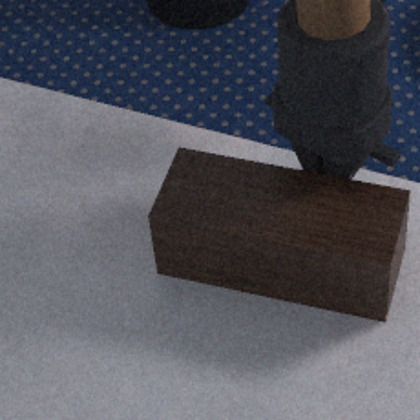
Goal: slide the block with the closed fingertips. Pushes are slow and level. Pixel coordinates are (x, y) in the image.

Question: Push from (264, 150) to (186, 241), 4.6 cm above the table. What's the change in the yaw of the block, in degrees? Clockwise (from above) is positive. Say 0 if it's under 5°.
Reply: -44
